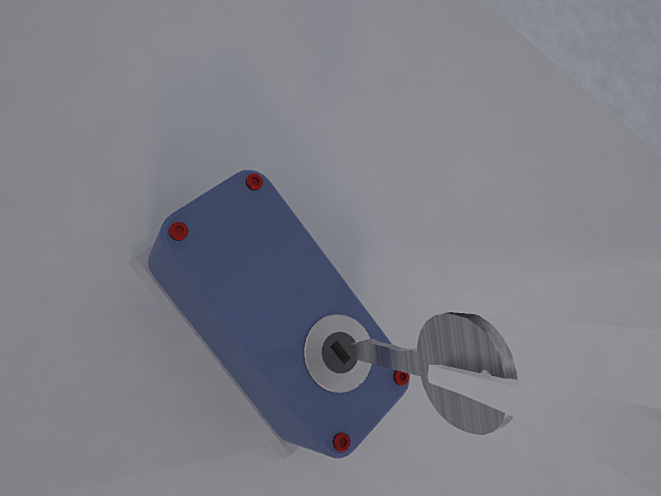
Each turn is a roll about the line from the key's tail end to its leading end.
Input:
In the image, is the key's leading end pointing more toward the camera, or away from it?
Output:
away
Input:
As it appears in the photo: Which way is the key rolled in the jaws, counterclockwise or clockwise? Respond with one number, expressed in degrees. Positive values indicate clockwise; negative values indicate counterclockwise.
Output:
-14
